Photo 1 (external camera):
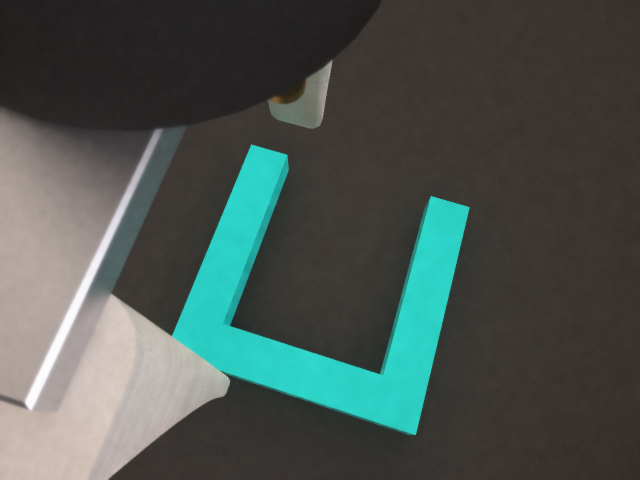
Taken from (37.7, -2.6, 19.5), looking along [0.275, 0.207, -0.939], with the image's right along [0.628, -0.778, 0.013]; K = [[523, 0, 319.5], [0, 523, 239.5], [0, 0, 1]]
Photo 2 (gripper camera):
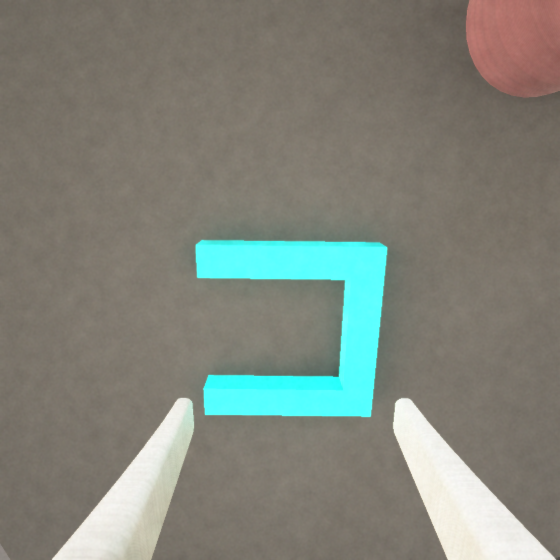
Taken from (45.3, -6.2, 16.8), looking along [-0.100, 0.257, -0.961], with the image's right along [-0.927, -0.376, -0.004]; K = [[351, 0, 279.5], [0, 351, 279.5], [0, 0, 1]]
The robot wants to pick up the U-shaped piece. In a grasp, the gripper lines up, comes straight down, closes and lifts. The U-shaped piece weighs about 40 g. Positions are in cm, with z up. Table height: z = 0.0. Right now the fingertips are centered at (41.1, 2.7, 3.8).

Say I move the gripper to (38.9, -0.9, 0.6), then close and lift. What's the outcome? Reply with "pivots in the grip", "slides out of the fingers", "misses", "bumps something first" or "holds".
holds

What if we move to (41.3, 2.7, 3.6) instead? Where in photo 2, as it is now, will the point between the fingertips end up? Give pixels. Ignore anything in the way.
(289, 409)

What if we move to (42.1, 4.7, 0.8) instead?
(259, 402)
